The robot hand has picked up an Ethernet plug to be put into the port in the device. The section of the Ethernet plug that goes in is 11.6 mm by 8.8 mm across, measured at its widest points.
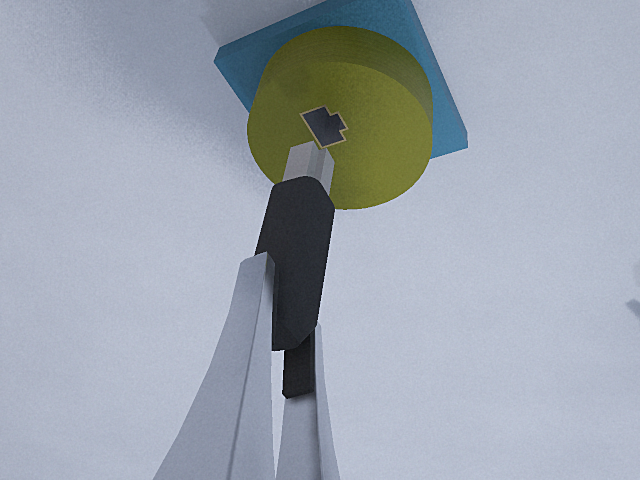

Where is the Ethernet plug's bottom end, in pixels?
(311, 159)

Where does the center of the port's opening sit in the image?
(323, 127)

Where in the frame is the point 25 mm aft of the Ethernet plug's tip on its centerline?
(297, 228)

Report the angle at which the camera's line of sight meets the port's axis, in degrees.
38.2

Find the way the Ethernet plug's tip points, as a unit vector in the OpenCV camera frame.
[0.13, -0.73, 0.67]

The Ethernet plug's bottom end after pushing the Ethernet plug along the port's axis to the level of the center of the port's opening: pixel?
(317, 130)

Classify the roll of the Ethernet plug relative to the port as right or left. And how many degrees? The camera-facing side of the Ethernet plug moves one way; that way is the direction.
2.3 deg right

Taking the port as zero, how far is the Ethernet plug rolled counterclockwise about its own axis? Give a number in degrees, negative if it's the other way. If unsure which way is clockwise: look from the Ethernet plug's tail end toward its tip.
-2.3

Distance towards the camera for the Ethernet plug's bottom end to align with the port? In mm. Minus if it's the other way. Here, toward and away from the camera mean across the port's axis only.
+1.5
